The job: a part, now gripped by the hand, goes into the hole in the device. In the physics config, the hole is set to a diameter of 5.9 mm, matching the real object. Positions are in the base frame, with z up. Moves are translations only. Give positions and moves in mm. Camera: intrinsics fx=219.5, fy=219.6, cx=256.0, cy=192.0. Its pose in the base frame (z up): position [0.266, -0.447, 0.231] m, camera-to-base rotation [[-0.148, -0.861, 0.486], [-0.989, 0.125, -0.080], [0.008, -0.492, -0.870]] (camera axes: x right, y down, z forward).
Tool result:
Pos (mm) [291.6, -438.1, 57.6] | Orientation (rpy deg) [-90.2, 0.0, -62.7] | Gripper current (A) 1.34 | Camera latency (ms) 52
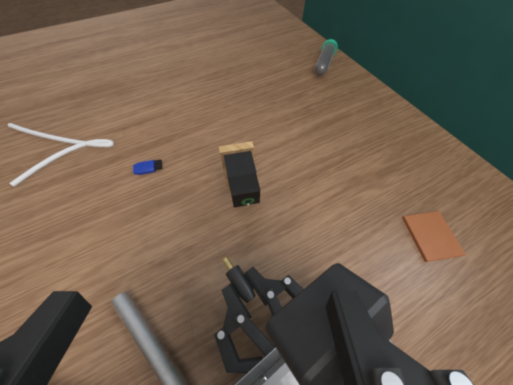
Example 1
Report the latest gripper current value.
1.34 A
